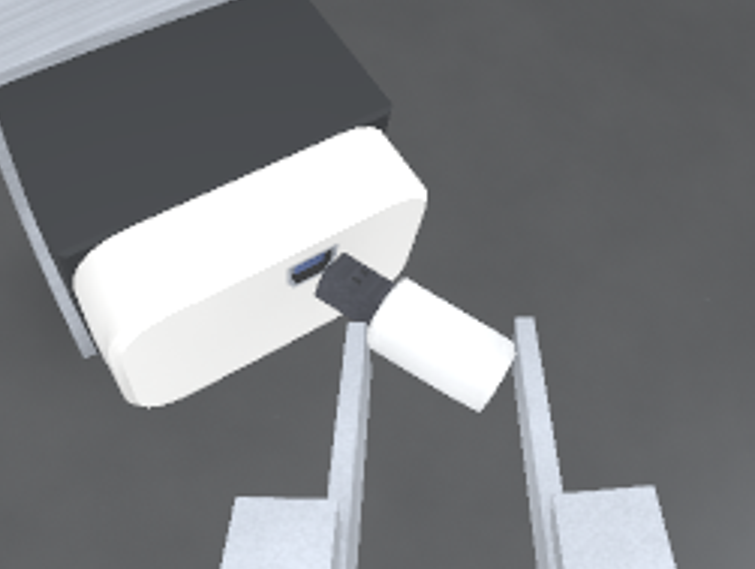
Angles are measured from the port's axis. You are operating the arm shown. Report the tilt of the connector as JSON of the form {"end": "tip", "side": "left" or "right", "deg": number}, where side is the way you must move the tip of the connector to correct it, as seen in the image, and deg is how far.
{"end": "tip", "side": "right", "deg": 23}
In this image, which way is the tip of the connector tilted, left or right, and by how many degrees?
Left, 23 degrees
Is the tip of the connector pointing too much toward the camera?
Yes
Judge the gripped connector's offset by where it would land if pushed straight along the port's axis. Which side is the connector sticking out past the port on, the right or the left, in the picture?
right
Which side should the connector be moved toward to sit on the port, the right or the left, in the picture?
left
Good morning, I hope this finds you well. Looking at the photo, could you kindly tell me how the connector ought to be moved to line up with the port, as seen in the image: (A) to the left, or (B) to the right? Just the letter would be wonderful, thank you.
A
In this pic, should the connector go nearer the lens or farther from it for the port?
Farther
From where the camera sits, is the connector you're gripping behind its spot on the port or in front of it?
In front
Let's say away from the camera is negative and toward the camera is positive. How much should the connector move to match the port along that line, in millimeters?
-3 mm
